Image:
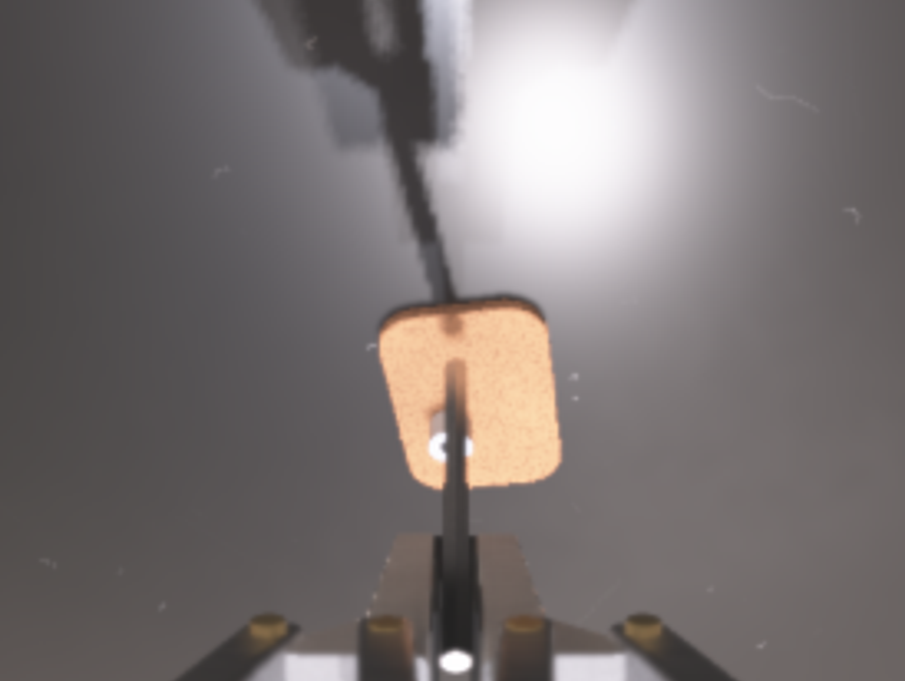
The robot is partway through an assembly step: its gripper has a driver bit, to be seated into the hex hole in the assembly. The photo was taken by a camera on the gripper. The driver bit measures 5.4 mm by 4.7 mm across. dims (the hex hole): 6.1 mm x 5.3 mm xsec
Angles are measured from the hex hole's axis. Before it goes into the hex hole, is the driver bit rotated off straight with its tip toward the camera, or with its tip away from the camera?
It's rotated with its tip away from the camera.
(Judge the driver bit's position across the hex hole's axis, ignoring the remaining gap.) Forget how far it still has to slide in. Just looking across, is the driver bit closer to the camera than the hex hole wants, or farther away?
closer
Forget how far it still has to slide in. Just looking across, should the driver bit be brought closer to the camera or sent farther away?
farther away
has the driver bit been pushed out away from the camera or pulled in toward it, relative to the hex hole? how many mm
pulled in toward the camera, 27.2 mm
